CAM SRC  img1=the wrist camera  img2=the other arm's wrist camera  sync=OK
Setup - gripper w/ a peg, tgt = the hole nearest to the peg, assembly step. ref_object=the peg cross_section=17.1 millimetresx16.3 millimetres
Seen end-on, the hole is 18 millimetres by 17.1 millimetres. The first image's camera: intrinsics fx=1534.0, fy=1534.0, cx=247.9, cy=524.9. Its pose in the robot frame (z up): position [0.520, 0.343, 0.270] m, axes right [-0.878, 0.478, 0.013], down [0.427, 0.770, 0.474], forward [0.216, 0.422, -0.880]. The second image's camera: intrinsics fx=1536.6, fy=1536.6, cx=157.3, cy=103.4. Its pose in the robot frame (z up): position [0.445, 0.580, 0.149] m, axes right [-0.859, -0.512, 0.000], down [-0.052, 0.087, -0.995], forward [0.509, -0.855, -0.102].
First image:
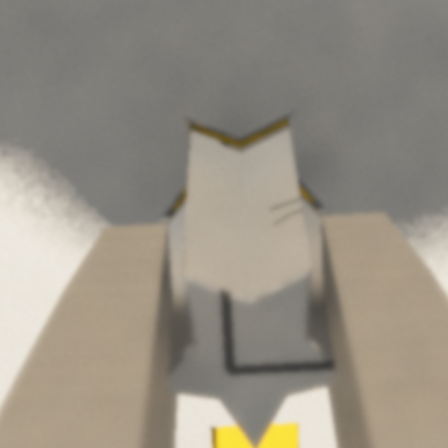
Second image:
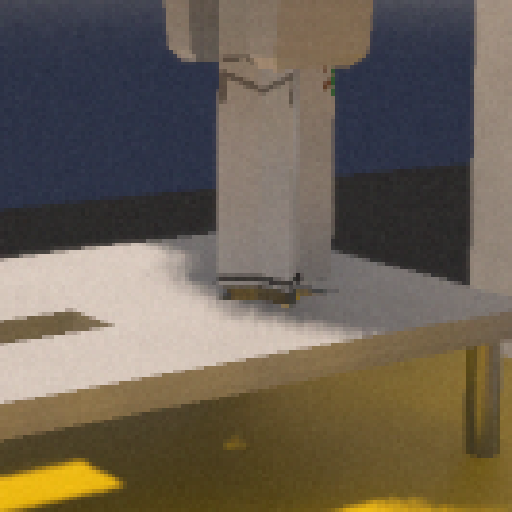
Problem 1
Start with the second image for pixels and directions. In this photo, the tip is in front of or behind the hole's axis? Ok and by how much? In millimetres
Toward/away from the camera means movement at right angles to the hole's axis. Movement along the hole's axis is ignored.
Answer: 0.0 mm

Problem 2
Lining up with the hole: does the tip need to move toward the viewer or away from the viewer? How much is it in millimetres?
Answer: 0.0 mm
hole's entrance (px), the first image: (242, 188)
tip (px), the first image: (242, 192)
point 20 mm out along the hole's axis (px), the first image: (244, 244)
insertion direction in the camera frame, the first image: [-0.01, -0.47, 0.88]
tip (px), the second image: (268, 279)
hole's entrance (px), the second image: (268, 291)
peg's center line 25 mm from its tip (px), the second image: (270, 105)
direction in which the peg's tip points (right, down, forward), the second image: [0.00, 0.99, 0.10]
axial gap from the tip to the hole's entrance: 1.6 mm
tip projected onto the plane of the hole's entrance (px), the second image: (268, 291)
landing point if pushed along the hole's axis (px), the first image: (242, 188)

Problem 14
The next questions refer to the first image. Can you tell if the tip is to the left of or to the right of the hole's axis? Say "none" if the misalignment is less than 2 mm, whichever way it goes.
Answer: none
